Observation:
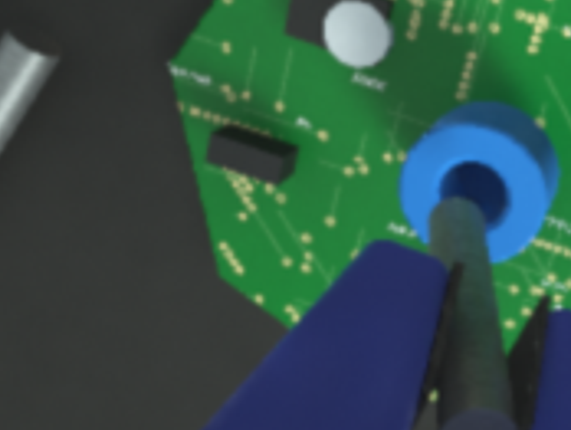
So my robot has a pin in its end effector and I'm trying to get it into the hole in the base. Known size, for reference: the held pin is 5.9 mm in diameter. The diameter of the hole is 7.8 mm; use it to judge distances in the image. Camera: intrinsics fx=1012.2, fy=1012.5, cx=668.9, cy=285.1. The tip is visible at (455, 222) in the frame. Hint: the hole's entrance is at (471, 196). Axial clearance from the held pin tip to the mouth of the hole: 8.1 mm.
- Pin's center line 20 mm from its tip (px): (466, 321)
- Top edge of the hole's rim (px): (469, 162)
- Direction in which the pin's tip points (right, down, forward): [-0.22, -0.49, 0.84]
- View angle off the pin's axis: 26°
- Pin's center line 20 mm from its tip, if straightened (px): (403, 298)
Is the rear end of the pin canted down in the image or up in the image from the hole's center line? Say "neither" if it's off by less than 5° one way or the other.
Down
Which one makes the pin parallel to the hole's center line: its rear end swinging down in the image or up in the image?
Up
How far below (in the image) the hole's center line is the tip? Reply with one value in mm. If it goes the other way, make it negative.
0
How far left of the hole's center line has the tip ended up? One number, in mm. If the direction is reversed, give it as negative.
0
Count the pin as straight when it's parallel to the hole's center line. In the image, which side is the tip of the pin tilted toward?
Left
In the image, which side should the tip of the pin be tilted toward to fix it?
Right
